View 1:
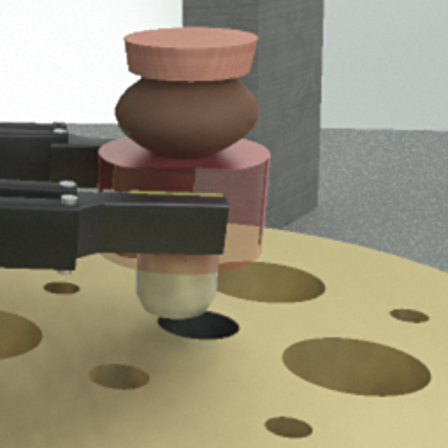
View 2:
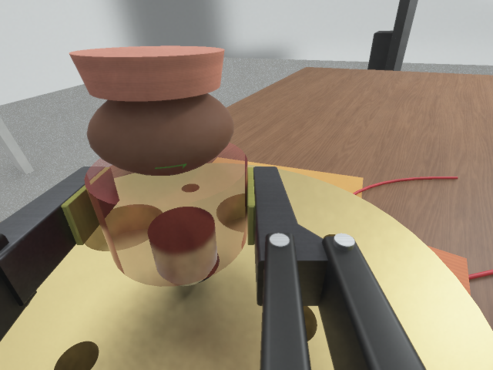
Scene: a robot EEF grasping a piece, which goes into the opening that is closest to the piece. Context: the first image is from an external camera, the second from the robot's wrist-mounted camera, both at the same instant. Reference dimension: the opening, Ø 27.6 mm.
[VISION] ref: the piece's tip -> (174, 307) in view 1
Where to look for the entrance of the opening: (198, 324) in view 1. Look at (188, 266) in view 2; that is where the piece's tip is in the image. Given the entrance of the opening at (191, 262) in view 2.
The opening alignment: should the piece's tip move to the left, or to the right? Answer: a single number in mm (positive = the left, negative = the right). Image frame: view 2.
-1

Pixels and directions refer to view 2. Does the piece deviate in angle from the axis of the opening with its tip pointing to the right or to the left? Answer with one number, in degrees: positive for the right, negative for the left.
+1

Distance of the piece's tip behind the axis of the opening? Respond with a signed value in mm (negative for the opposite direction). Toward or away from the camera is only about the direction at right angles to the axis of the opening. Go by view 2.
-9

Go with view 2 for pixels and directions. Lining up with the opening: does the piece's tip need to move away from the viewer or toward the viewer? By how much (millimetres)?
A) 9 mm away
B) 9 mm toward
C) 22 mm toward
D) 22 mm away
A

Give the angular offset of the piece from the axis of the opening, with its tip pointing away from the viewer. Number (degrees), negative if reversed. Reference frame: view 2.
+3

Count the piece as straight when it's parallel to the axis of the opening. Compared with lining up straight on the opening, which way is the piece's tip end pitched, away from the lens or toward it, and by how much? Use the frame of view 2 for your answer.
Away from the lens, 3°
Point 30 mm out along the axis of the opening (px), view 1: (208, 241)
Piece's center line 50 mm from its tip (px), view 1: (182, 163)
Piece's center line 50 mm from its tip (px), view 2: (172, 172)
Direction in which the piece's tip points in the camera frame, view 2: [0.00, 0.85, 0.52]
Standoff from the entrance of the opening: 6 mm
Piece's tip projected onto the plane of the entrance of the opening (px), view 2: (190, 276)
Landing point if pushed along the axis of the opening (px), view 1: (173, 324)
